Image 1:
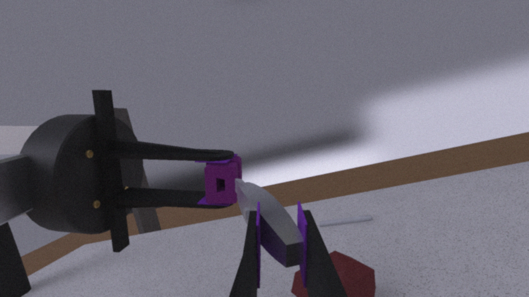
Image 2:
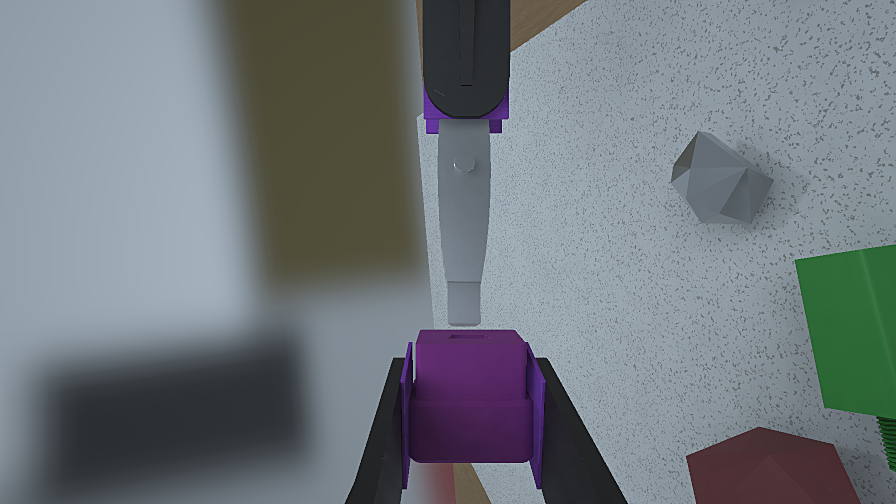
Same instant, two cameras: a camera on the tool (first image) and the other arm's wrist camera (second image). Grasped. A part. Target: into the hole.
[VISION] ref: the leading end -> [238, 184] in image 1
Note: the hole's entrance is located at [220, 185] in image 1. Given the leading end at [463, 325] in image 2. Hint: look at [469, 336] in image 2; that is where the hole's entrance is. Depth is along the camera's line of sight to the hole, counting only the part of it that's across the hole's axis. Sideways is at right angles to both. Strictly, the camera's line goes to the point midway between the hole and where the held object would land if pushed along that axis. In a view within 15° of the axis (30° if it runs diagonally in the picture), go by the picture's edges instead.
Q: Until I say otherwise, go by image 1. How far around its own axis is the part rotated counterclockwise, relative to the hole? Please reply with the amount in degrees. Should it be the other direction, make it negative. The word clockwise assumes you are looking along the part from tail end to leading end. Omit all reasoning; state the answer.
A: 0
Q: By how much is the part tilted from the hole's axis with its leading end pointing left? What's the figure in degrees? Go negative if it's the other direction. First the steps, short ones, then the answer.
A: Leading end at [238, 184]
50 mm back along its center line: [267, 219]
If it were straight, that would be at [227, 222]
The difference has a component of 36.6 px right
At about 2.37 px/mm, that's 36.6 / 2.37 = 15.4 mm
Its tail end leans asin(15.4 / 50) = 18° that way, so its leading end points left
Final answer: 18
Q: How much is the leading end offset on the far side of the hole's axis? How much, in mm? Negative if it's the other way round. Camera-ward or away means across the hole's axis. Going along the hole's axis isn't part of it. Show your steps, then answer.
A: Image 1: leading end at [238, 184], hole at [220, 185]
Image 2: leading end at [463, 325], hole at [469, 336]
Let g be the gap along the axis, d the offset away from image 1's camera, and s the offset to the right in image 1
s ≈ 9.5 mm
In image 1 it looks -4.9 mm out along the axis: 0.35 g + 0.93 d - 0.08 s = -4.9
In image 2 it looks 2.7 mm out along the axis: 0.98 g - 0.06 d + 0.17 s = 2.7
Solving: g = 0.8 mm, d = -4.8 mm
Final answer: -4.8
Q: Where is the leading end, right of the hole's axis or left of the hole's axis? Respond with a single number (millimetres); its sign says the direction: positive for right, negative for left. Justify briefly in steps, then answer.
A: Leading end at [238, 184], hole at [220, 185]
Gap along the axis ≈ 0.8 mm
Pushed straight in, it lands at [238, 183]
Its miss has a component of 16.0 px right
Scale that way ≈ 1.69 px/mm
Offset = 16.0 / 1.69 = 9.5 mm
Final answer: 9.5
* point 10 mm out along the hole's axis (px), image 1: [218, 191]
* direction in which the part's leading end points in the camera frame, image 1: [-0.33, -0.19, 0.93]
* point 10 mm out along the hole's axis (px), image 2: [469, 291]
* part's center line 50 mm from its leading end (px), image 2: [463, 147]
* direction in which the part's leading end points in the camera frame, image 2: [-0.01, 0.95, -0.32]
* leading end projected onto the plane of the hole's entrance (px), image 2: [463, 328]
